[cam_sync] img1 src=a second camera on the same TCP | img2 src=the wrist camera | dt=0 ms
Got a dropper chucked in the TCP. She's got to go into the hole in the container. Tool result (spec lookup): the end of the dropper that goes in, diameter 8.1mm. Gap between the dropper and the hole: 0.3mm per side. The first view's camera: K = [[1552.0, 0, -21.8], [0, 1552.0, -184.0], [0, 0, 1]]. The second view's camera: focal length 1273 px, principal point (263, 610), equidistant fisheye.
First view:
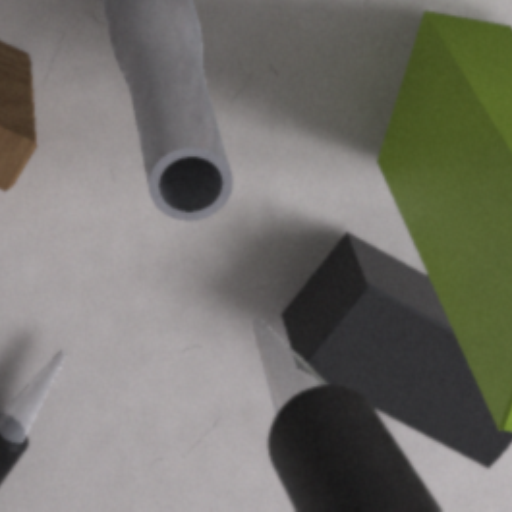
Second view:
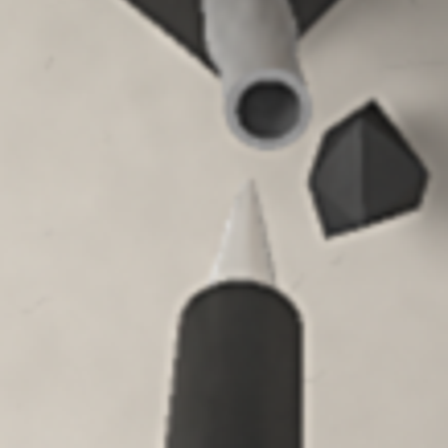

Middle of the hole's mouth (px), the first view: (190, 184)
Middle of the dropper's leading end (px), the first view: (257, 325)
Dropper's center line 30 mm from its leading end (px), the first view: (337, 462)
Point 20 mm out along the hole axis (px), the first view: (211, 273)
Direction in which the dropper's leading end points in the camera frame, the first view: [-0.08, -0.12, 0.99]
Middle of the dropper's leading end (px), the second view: (248, 185)
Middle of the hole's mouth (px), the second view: (268, 109)
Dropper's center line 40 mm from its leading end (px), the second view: (235, 431)
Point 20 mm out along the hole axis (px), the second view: (278, 156)
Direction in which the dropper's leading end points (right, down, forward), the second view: [0.02, -0.77, 0.63]
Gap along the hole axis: 0.0300 m
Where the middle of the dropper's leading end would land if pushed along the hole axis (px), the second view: (238, 111)
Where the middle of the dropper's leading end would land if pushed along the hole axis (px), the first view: (219, 184)
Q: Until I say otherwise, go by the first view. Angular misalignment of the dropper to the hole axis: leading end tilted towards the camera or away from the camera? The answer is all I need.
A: Away
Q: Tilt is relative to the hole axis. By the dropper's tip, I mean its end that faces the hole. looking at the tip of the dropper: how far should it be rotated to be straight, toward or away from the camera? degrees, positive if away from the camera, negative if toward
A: -10°
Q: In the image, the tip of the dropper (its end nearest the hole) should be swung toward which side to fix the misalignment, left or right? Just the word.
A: right
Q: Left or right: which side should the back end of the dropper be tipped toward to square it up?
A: Left
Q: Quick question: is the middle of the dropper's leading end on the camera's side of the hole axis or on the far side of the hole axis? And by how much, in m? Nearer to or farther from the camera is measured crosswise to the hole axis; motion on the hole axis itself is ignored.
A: Far side, 0.0010 m
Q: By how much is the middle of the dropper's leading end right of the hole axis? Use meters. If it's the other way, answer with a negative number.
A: 0.0038
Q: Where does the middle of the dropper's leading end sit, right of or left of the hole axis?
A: Right
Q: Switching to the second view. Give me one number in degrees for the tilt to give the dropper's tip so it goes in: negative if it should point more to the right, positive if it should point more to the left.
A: +6°
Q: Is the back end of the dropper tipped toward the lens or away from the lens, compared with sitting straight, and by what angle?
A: Away from the lens, 11°
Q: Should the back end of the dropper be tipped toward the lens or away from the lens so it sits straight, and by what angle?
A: Toward the lens, 11°
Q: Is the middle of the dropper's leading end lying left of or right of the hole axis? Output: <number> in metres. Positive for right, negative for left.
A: -0.0039
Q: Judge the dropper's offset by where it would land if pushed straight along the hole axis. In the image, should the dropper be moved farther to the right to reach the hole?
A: Yes
